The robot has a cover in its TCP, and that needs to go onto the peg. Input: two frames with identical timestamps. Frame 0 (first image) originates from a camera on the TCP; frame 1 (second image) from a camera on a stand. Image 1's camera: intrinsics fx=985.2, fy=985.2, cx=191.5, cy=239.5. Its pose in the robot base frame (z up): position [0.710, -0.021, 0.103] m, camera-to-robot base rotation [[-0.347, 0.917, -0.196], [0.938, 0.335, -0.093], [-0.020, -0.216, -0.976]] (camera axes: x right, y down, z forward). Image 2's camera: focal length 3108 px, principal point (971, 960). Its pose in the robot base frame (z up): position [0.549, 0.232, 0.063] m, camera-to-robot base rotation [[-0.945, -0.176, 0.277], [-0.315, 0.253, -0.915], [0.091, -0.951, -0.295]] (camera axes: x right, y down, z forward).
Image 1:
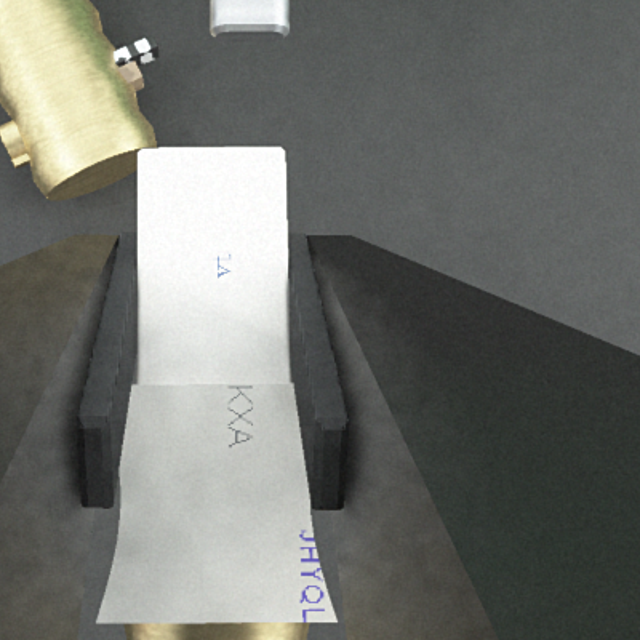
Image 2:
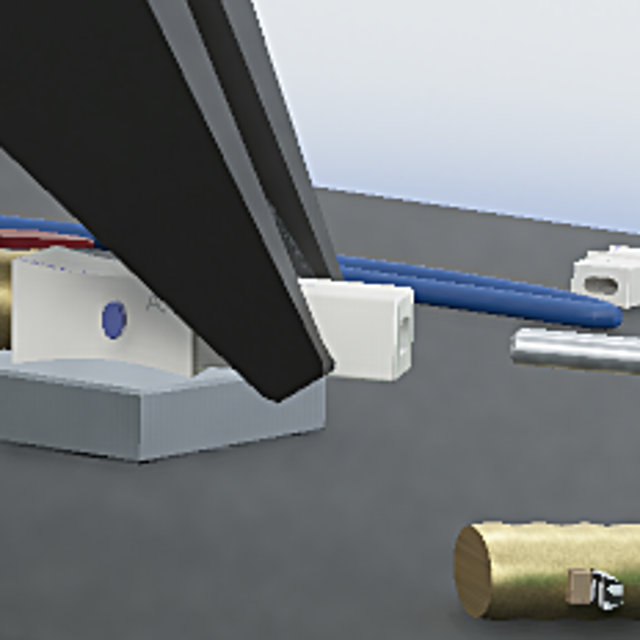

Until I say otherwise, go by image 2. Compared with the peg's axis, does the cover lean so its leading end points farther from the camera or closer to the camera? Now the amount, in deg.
1 degree farther

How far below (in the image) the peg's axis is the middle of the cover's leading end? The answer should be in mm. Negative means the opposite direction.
-0.1

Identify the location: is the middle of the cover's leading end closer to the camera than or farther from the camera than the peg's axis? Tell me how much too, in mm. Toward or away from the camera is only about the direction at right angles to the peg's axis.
3.1 mm farther

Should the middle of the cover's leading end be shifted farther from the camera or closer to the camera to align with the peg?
Closer

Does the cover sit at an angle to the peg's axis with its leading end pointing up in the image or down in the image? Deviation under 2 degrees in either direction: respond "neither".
neither

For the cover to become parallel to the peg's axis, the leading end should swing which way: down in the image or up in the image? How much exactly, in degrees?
0 degrees
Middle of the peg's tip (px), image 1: (249, 36)
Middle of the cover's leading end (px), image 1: (211, 161)
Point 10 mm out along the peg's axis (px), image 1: (250, 155)
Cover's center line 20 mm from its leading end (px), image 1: (214, 418)
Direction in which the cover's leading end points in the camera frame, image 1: [-0.01, -0.98, 0.21]
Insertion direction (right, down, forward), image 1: [0.01, -0.98, 0.22]
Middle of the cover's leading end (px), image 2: (404, 334)
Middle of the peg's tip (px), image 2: (514, 345)
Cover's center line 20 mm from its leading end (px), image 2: (185, 315)
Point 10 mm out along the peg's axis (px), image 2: (404, 336)
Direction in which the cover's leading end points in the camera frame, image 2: [1.00, 0.07, 0.06]
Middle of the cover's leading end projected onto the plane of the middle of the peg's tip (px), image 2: (517, 344)
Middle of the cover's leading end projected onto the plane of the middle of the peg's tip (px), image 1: (211, 38)

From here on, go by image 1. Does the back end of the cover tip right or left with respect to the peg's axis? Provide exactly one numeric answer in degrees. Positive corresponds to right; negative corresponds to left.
1
